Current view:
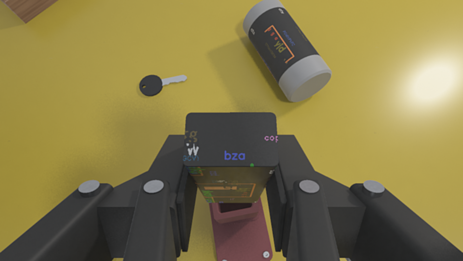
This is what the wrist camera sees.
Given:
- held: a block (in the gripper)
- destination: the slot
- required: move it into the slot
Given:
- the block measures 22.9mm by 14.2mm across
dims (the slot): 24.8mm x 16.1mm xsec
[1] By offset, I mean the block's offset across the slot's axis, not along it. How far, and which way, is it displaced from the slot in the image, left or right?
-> 2.2 mm right

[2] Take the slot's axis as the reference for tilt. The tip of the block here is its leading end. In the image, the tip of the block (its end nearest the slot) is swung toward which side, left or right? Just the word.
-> left

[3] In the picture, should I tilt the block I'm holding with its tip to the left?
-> No

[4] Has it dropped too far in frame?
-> Yes

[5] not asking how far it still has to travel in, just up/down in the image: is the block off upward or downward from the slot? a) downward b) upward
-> a

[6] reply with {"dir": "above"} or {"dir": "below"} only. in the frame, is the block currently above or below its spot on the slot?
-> {"dir": "below"}

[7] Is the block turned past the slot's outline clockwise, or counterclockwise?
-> clockwise

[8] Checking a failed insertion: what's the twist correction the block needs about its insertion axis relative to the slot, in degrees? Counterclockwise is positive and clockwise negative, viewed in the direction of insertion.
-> 10°
